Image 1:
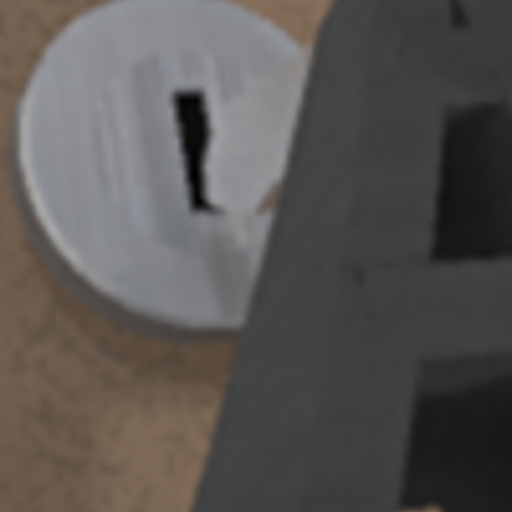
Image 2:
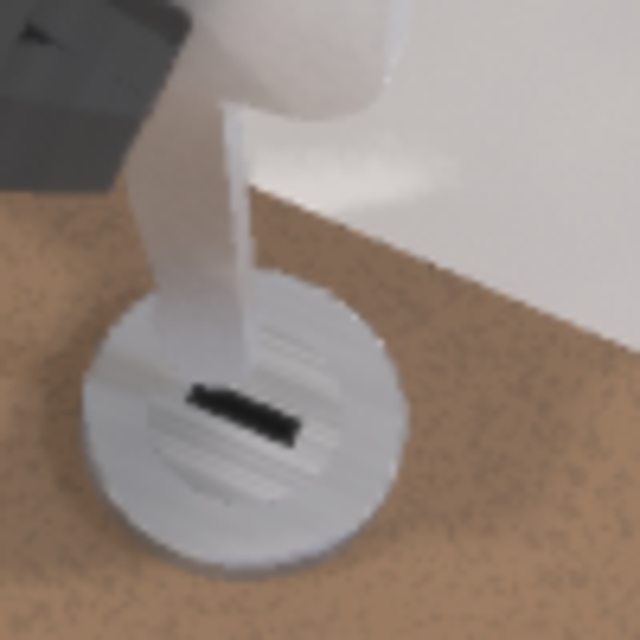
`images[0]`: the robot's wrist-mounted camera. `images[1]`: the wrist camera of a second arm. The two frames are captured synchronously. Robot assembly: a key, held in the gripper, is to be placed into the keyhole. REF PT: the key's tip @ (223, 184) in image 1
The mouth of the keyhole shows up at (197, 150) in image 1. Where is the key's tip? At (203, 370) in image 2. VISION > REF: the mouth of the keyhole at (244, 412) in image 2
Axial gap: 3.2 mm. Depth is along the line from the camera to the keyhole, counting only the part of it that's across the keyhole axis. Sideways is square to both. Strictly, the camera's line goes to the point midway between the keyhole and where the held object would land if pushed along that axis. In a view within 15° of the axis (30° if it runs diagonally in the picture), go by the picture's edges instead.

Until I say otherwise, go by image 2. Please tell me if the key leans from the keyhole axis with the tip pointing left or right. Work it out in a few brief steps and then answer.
Tip at (203, 370)
30 mm back along its center line: (167, 93)
If it were straight, that would be at (259, 125)
The difference has a component of 97.4 px left
At about 17.57 px/mm, that's 97.4 / 17.57 = 5.5 mm
Its tail end leans asin(5.5 / 30) = 11° that way, so its tip points right
Answer: right
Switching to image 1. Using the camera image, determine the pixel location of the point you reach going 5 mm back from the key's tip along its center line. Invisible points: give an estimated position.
(255, 165)
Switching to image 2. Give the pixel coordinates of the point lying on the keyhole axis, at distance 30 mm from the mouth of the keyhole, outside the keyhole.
(308, 182)
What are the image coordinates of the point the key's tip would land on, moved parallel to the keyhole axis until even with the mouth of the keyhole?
(198, 390)
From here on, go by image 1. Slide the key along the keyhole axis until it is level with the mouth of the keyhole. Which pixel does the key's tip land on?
(205, 204)
